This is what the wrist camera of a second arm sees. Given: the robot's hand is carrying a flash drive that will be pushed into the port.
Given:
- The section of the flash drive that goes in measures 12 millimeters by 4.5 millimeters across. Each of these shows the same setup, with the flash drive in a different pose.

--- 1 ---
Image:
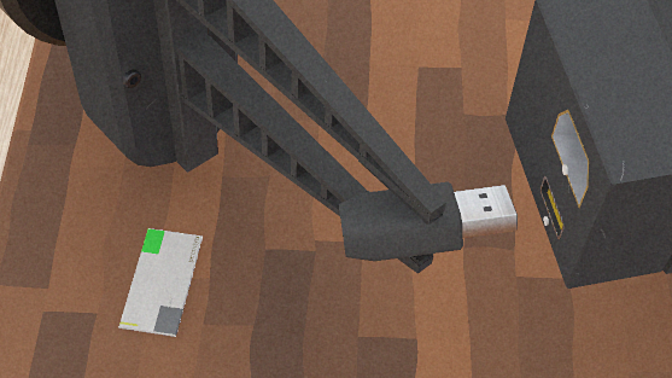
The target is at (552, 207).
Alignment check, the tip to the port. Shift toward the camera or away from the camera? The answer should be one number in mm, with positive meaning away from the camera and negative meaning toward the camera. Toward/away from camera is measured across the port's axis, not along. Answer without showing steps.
-8
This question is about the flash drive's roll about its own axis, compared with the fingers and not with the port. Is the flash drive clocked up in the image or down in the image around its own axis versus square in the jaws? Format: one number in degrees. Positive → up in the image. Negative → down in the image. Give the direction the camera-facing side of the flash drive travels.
+21.5
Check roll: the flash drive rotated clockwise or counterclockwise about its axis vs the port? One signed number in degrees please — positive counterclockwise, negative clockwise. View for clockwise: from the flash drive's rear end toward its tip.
+24.5
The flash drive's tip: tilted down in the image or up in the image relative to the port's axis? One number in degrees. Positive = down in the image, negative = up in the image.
+2.2
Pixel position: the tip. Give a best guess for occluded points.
(511, 207)
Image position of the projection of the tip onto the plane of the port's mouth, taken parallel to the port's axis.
(539, 202)
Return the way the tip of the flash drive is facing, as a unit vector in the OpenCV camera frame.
[0.99, -0.13, -0.01]

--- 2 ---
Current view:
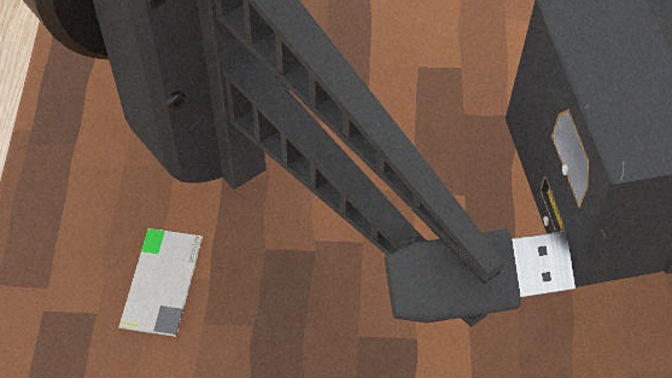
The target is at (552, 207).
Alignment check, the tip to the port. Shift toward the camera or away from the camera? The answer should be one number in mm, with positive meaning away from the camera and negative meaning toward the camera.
+6
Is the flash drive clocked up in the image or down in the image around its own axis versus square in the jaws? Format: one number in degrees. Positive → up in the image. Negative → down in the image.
-27.6
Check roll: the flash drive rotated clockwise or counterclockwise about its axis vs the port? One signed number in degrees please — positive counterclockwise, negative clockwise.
-27.5
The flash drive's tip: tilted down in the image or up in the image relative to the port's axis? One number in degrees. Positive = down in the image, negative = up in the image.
+1.4
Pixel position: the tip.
(568, 260)
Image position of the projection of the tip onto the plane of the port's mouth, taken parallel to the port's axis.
(570, 259)
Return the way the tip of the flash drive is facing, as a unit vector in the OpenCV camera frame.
[0.99, -0.15, 0.06]

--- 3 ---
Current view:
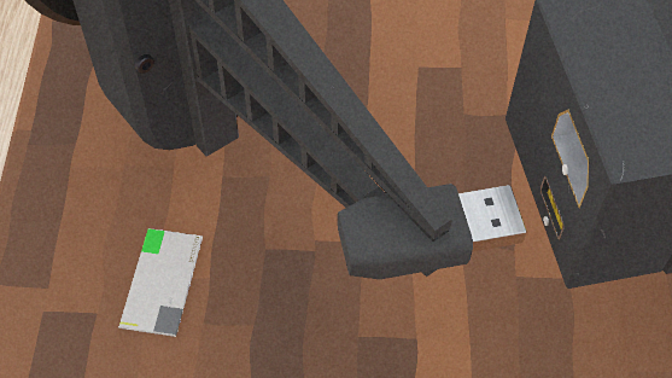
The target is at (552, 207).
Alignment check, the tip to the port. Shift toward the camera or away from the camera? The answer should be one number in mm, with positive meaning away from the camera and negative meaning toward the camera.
0
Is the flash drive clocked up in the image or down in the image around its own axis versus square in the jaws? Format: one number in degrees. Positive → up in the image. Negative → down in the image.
0.0
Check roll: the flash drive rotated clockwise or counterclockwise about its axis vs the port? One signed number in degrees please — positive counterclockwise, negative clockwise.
0.0
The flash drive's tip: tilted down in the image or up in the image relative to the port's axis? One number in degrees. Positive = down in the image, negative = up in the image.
0.0
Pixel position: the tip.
(517, 213)
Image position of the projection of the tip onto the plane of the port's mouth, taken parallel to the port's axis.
(552, 207)
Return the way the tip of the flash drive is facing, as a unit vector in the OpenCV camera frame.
[0.98, -0.18, 0.11]

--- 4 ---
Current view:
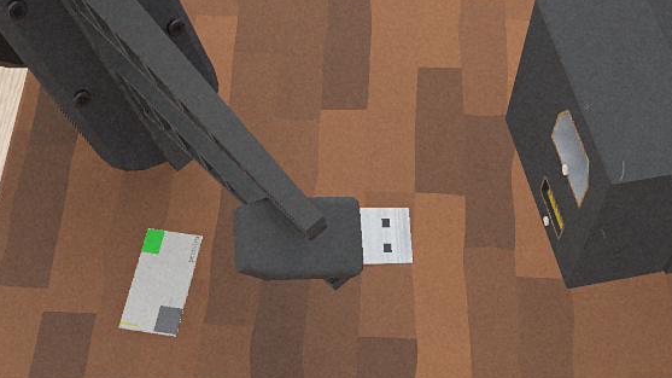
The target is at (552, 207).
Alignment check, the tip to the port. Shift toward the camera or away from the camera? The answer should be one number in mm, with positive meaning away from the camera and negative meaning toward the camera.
-7
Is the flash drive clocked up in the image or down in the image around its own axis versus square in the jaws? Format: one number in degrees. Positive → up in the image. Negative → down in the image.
-23.3
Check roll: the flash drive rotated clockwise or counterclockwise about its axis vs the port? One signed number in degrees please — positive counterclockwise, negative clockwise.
-23.8
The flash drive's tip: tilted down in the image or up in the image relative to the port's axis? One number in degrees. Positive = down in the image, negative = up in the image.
+8.3
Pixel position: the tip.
(407, 237)
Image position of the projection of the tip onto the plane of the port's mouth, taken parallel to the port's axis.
(542, 213)
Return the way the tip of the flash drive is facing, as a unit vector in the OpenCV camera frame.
[0.94, -0.04, 0.33]
